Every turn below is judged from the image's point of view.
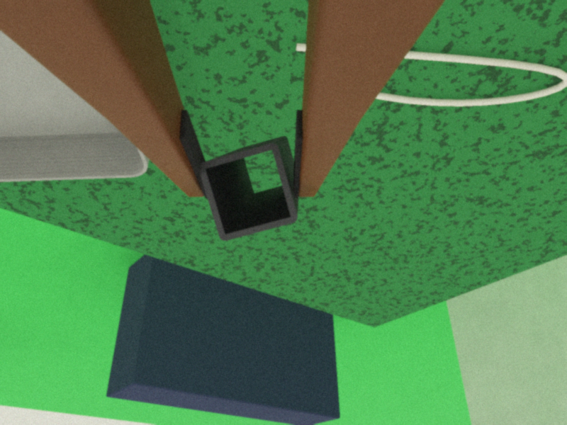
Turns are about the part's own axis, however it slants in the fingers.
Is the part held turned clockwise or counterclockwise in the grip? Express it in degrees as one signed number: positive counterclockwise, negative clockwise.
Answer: 15.6
